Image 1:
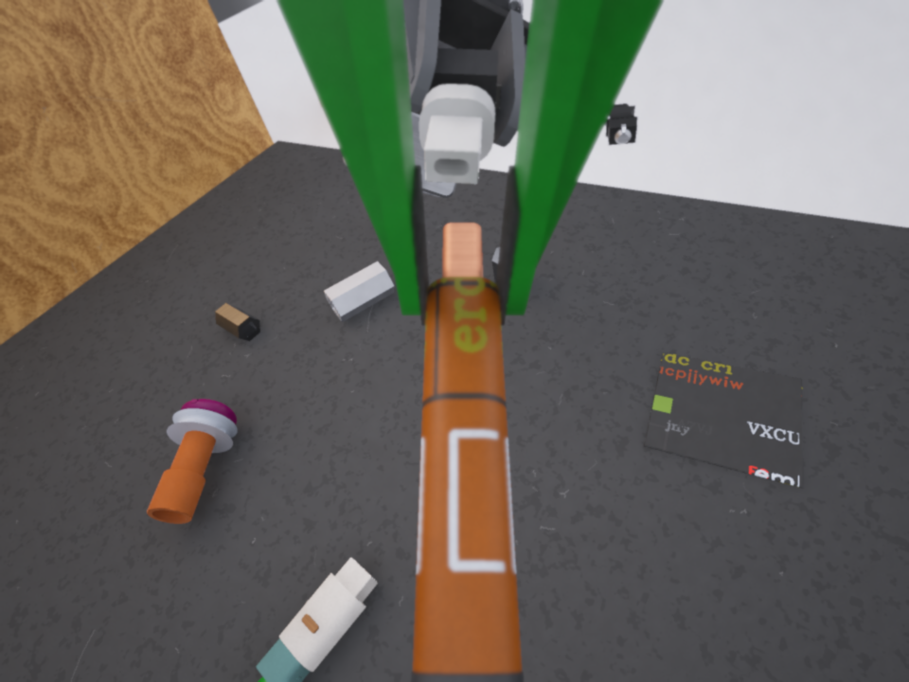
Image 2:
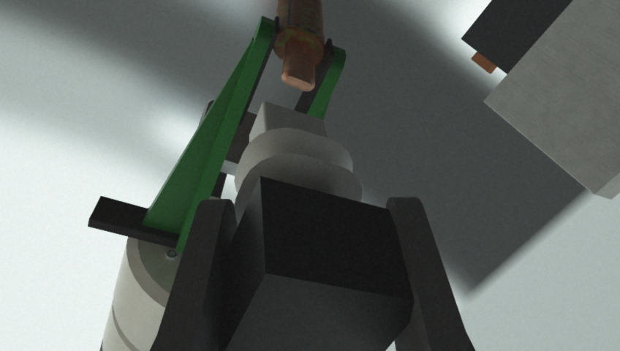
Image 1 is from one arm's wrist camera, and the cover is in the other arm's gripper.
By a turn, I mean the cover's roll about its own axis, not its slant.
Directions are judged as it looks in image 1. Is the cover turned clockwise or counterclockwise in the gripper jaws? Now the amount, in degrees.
24 degrees counterclockwise
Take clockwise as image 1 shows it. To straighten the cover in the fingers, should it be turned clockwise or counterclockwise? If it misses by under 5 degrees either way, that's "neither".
clockwise
